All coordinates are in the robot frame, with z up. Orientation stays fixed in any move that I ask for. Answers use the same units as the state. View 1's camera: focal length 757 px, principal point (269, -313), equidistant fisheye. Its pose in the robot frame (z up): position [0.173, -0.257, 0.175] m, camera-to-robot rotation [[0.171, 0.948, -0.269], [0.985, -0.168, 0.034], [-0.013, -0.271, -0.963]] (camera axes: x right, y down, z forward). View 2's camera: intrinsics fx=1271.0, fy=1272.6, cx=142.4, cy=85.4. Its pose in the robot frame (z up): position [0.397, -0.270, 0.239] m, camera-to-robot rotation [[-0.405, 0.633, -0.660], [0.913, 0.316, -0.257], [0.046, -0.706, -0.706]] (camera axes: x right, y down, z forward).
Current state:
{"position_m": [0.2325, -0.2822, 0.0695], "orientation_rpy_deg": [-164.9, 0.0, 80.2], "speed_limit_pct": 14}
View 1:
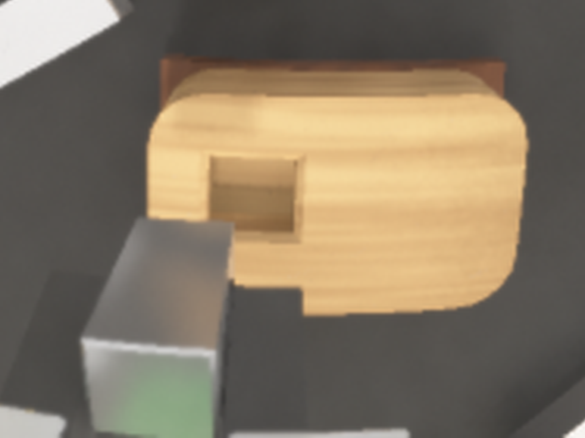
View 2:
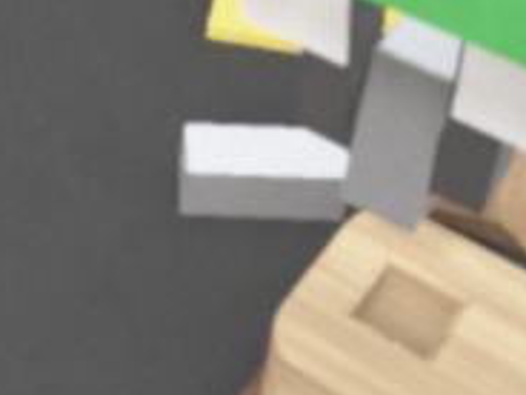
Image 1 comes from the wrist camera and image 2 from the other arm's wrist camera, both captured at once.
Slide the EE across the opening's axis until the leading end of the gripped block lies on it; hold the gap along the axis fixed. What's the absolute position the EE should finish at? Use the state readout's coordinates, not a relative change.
[0.2342, -0.2731, 0.0695]
